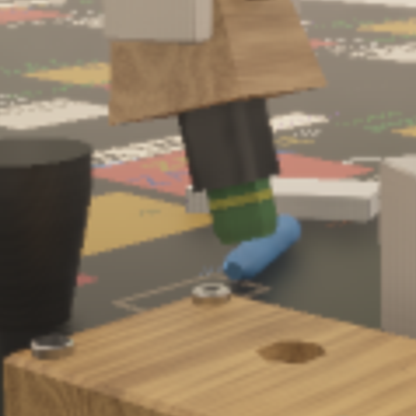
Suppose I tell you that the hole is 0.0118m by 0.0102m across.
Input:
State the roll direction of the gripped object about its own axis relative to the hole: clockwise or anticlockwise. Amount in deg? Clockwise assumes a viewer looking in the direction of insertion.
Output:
15° anticlockwise
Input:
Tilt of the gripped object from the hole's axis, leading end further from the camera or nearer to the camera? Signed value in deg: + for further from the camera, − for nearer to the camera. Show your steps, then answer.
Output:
If it were straight, the gripped object would be seen about 75° from end-on
It's seen about 87° from end-on
Its tail end leans 87 - 75 = 12° further from the camera, so its leading end points nearer to the camera
Answer: -12
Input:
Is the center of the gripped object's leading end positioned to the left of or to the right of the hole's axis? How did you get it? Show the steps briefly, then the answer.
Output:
Leading end at (249, 239), hole at (291, 351)
Gap along the axis ≈ 17.7 mm
Pushed straight in, it lands at (251, 348)
Its miss has a component of 39.5 px to the left
Scale that way ≈ 6.39 px/mm
Offset = 39.5 / 6.39 = 6.2 mm
Answer: Left
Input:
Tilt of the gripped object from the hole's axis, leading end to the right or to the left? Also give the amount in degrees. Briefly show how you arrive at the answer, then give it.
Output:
Leading end at (249, 239)
30 mm back along its center line: (210, 50)
If it were straight, that would be at (244, 47)
The difference has a component of 34.4 px to the left
At about 6.54 px/mm, that's 34.4 / 6.54 = 5.3 mm
Its tail end leans asin(5.3 / 30) = 10° that way, so its leading end points to the right
Answer: 10° right
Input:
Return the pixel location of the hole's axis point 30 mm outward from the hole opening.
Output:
(287, 163)
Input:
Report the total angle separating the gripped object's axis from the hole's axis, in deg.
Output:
15
